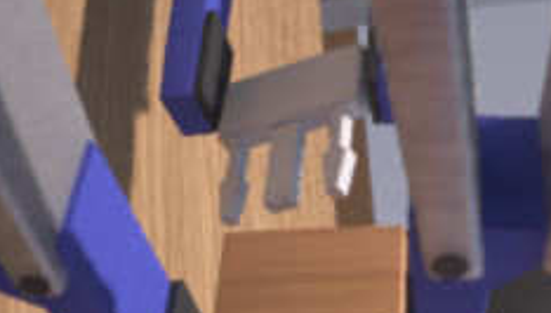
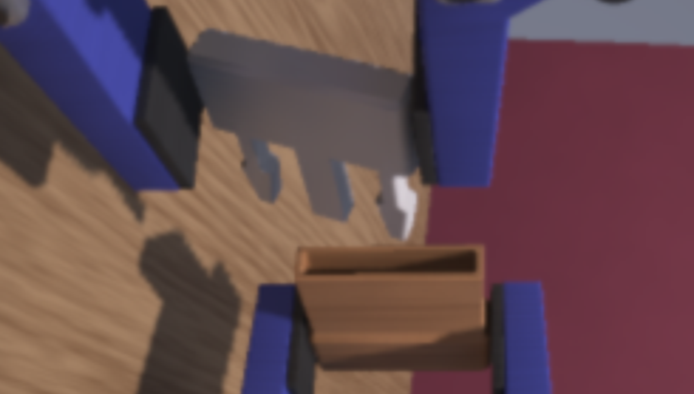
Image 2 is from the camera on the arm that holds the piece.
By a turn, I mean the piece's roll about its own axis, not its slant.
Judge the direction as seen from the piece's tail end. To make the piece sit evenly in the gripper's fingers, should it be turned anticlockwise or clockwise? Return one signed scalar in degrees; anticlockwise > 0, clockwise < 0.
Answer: +18
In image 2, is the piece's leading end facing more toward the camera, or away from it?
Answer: Away
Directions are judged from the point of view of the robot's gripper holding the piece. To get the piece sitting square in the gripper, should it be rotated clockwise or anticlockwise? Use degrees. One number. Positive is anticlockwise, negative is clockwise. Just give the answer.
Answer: +18
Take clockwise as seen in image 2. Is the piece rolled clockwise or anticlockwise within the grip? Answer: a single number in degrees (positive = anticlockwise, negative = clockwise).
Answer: -18
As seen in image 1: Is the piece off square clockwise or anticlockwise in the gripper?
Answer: Anticlockwise
